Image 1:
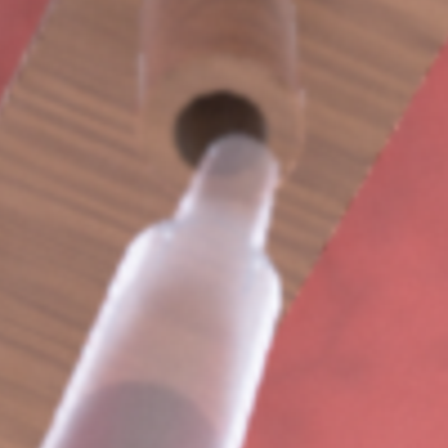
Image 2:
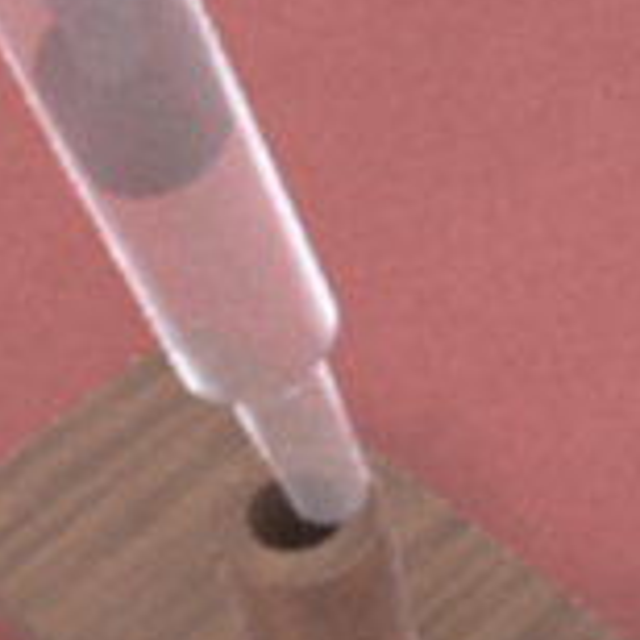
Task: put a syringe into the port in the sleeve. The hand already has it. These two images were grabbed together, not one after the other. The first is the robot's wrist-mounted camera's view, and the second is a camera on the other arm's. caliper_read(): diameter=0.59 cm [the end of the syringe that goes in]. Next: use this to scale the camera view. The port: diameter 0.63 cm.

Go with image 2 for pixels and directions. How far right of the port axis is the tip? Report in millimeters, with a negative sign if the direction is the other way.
+2.4
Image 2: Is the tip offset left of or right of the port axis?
right
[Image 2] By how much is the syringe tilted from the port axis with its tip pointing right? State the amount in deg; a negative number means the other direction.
+7
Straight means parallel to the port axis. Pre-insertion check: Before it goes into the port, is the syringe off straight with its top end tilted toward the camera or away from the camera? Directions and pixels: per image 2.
Its top end is tilted 6° toward the camera.
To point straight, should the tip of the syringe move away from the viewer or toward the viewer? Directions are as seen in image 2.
toward
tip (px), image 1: (240, 170)
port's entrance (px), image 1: (220, 133)
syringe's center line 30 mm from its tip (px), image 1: (158, 403)
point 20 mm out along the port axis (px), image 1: (224, 289)
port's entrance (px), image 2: (296, 511)
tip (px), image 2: (331, 490)
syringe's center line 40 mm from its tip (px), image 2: (122, 67)
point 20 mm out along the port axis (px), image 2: (237, 286)
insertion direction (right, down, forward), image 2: [0.10, 0.62, 0.78]
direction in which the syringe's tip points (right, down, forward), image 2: [0.19, 0.50, 0.85]
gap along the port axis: 1.2 mm
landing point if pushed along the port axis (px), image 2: (334, 503)
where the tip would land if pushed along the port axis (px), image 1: (239, 161)
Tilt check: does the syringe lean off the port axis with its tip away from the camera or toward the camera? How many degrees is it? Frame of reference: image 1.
away, 3°
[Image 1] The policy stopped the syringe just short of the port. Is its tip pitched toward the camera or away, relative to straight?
Its tip is pitched away from the camera.
